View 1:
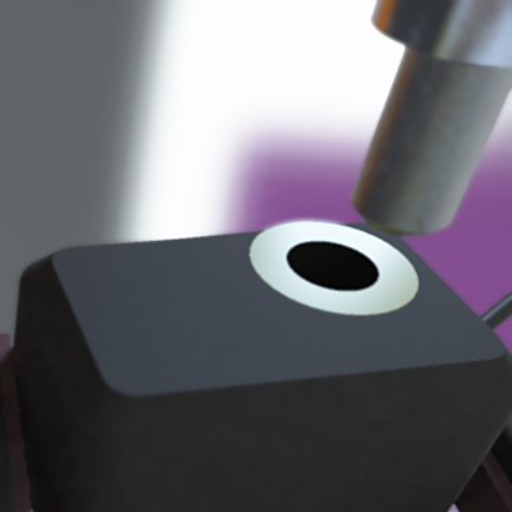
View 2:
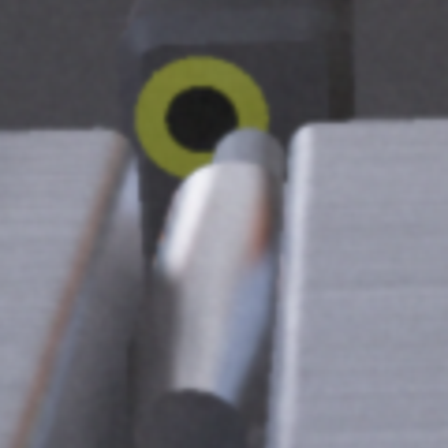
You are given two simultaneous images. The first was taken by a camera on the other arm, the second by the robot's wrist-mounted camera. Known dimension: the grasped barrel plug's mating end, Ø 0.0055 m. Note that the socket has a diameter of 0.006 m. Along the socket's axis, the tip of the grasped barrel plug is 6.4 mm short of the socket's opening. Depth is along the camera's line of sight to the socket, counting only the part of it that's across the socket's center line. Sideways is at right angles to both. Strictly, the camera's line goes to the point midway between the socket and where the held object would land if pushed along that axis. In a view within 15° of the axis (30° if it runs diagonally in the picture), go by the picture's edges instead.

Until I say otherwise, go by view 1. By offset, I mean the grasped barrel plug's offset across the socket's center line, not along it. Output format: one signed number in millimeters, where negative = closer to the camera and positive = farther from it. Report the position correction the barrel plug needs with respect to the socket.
3.6
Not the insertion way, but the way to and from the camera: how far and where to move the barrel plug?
3.6 mm farther from the camera
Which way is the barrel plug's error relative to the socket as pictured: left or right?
Right
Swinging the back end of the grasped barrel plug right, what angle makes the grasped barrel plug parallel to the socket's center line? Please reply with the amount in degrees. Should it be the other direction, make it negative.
1.3
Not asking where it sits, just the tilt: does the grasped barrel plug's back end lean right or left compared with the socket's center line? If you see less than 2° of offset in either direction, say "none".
none
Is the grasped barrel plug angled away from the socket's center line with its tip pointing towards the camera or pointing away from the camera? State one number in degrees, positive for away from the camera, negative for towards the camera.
-1.5
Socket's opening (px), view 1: [331, 265]
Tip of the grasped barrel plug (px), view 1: [395, 219]
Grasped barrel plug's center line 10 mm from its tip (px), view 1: [464, 50]
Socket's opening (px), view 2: [201, 119]
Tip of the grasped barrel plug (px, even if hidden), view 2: [251, 157]
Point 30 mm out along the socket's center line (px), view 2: [159, 316]
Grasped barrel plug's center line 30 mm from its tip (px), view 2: [204, 381]
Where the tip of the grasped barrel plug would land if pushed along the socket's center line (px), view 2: [255, 122]
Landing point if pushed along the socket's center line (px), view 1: [358, 305]
